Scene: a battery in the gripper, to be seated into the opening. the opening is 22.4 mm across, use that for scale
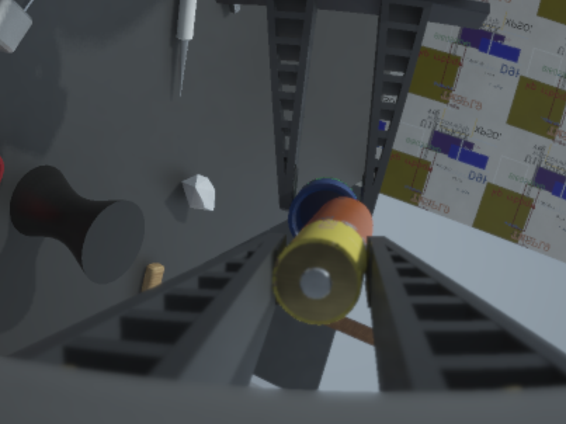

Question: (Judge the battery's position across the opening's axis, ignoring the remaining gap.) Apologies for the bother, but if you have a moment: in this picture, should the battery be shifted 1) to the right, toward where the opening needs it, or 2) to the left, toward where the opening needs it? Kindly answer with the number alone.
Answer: 2
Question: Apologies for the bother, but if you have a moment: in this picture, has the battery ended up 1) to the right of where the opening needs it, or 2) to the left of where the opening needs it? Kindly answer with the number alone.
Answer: 1
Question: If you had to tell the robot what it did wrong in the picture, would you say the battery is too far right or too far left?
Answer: I'd say it's too far right.
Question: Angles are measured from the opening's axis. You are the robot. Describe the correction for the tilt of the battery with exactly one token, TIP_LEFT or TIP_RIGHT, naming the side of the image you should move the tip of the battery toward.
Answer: TIP_LEFT
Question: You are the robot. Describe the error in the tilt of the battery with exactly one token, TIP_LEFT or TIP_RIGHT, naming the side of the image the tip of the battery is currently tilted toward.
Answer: TIP_RIGHT
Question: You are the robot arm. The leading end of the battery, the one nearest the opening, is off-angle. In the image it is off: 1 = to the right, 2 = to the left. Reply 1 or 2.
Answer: 1
